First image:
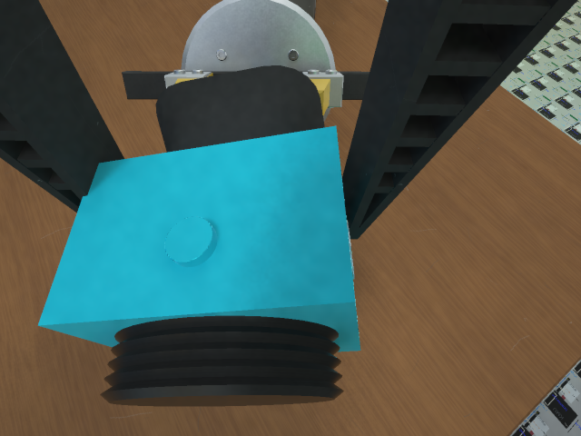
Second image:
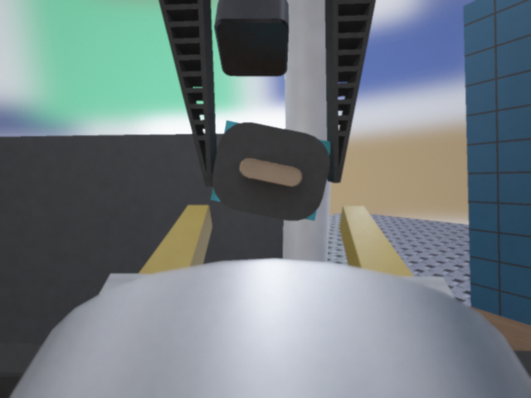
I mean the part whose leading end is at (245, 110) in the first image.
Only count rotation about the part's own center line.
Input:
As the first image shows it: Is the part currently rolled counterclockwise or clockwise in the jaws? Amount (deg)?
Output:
Counterclockwise, 13 degrees
